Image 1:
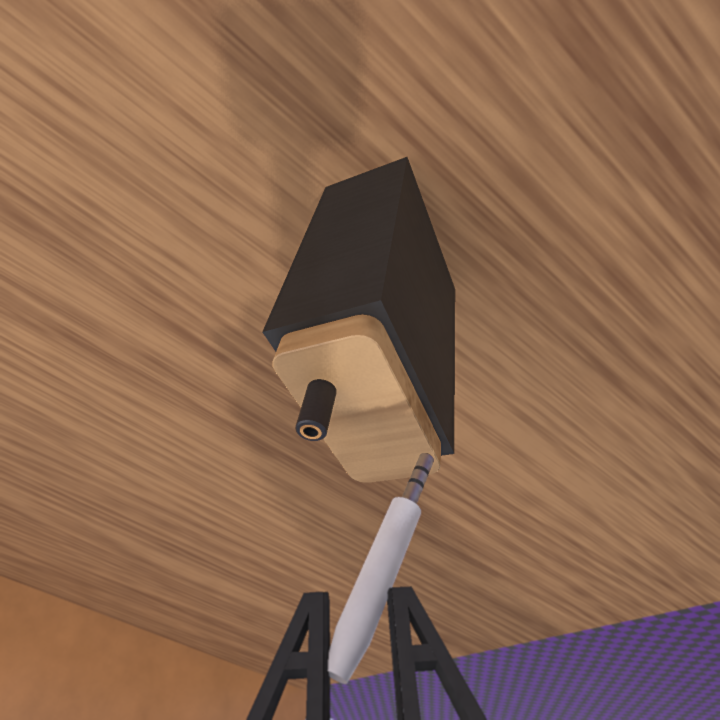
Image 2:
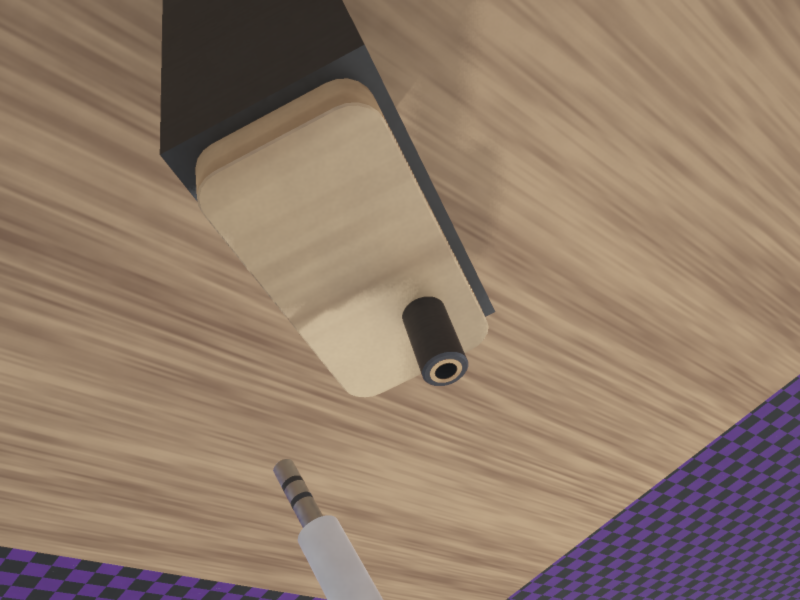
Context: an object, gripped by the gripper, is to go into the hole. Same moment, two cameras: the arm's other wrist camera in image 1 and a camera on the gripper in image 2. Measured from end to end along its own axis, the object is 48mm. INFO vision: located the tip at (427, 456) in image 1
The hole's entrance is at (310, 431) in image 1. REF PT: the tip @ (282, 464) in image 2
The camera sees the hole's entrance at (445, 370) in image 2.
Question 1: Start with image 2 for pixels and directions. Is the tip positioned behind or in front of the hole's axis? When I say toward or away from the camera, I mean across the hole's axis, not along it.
Behind
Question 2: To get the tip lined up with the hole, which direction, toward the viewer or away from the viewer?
Toward
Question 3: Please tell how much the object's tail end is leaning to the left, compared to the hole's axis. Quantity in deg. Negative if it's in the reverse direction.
-16
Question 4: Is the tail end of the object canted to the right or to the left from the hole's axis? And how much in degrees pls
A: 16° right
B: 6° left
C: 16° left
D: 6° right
A
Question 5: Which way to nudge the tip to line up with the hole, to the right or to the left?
Right
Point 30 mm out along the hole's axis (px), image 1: (281, 541)
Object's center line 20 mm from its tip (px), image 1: (396, 531)
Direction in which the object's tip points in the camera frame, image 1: [0.41, -0.64, 0.65]
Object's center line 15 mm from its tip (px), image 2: (320, 536)
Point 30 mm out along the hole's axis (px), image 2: (504, 522)
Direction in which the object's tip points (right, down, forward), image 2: [-0.49, -0.56, 0.67]
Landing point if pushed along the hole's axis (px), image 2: (276, 425)
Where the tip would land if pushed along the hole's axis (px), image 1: (429, 428)
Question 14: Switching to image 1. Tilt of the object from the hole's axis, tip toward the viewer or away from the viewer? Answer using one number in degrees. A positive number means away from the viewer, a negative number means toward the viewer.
-3
